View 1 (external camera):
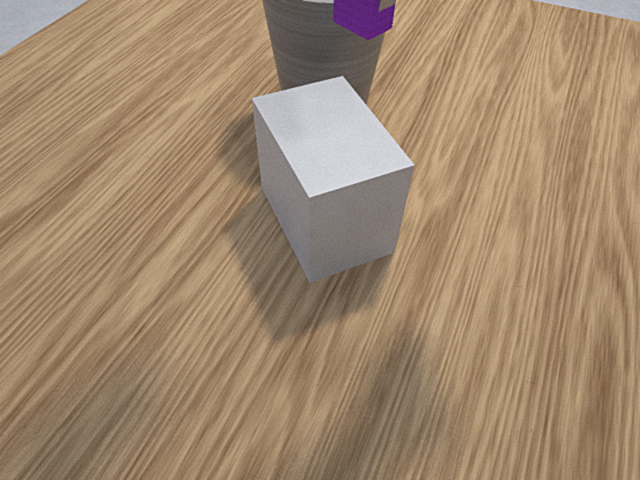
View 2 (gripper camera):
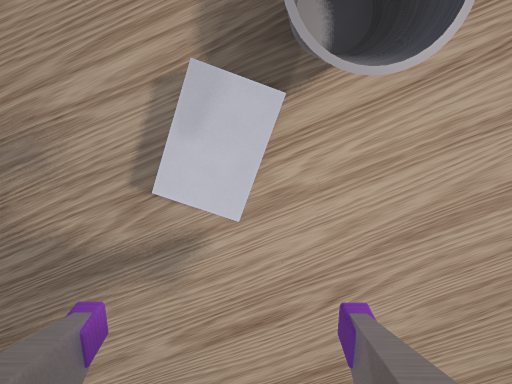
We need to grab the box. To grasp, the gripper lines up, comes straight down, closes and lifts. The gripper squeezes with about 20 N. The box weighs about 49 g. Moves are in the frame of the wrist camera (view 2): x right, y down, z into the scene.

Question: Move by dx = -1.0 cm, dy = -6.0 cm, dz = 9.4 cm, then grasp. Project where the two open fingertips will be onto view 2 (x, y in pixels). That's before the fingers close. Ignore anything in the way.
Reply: (156, 159) and (285, 160)

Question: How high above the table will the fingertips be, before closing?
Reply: 3.0 cm

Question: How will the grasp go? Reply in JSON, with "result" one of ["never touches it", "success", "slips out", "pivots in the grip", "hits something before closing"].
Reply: {"result": "success"}

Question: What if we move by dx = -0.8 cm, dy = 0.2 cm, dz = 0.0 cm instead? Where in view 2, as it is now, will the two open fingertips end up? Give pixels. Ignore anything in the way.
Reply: (83, 323) and (314, 323)

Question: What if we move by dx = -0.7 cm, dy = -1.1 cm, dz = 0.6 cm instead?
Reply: (94, 280) and (313, 280)
